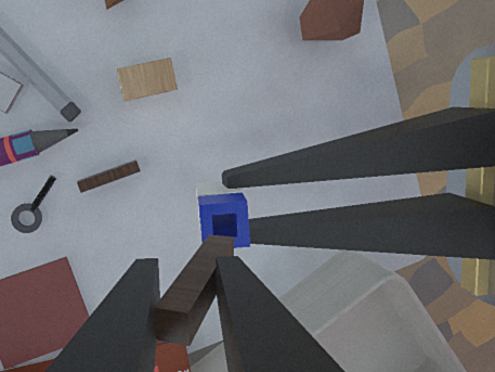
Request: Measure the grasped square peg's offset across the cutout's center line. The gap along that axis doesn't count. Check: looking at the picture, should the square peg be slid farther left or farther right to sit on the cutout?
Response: Farther right

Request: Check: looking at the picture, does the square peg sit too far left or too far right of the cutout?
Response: Too far left

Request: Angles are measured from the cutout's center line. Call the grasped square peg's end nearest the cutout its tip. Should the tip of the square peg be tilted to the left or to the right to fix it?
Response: The tip should be tilted to the left.

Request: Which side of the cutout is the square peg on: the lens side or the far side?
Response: the lens side

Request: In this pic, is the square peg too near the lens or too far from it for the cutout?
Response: Too near

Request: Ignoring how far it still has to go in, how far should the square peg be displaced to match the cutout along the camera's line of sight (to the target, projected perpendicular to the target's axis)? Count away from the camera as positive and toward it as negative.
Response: +2.1 mm
